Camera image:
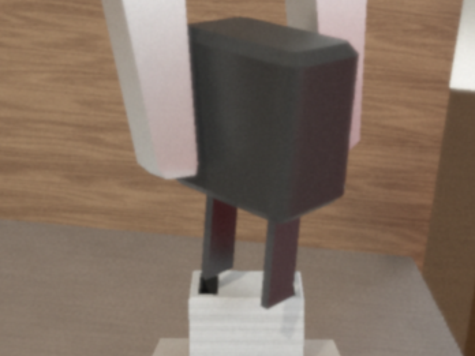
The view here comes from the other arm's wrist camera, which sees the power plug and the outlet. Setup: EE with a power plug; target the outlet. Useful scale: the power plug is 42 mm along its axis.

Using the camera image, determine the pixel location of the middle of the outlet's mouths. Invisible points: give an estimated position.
(246, 284)
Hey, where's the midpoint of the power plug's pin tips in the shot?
(246, 288)
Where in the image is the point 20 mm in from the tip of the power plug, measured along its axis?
(255, 171)
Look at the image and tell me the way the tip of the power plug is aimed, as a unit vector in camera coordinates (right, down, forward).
[-0.07, 0.97, 0.24]
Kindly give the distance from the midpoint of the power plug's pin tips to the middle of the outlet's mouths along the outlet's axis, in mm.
2.4
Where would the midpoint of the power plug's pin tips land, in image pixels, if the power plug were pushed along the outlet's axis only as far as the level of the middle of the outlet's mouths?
(246, 301)
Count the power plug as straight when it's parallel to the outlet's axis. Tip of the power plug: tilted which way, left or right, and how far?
4° to the left
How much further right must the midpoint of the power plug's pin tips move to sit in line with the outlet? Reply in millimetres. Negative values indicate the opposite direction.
+0.1
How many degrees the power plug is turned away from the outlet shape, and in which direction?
41° clockwise
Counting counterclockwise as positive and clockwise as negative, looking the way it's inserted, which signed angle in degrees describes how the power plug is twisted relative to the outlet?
-41°
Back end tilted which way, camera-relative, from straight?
Toward the camera.
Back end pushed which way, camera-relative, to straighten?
Away from the camera.
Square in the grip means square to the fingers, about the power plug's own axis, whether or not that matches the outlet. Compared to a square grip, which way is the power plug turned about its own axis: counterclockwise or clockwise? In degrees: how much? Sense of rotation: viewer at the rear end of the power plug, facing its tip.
23 degrees counterclockwise
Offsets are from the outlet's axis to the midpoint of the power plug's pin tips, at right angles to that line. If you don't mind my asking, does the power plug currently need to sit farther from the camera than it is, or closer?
farther
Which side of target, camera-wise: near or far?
Near.
